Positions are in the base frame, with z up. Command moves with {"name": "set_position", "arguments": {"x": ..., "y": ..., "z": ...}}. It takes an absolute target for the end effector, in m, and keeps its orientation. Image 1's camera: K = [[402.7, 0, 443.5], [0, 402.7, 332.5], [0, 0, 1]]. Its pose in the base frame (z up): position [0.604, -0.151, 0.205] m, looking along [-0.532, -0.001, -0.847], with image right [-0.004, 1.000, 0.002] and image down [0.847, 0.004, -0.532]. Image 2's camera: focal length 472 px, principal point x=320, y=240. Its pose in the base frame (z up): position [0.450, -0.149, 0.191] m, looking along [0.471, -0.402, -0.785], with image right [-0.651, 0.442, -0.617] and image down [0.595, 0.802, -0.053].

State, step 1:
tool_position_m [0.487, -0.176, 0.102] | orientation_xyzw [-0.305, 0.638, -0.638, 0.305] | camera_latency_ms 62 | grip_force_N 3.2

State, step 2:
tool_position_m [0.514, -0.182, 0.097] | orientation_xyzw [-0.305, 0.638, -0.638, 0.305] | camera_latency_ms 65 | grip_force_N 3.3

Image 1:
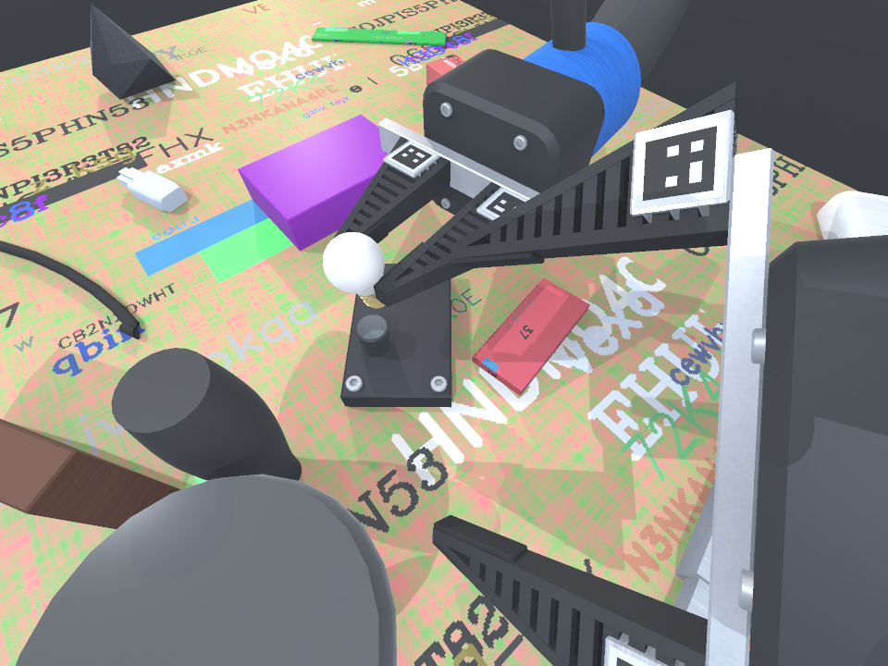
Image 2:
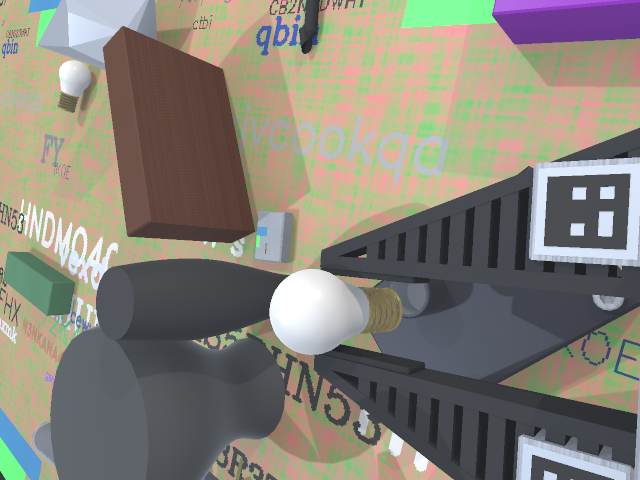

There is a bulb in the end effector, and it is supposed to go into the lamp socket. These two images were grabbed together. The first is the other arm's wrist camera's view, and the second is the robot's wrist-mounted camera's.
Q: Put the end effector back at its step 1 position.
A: {"name": "set_position", "arguments": {"x": 0.487, "y": -0.176, "z": 0.102}}
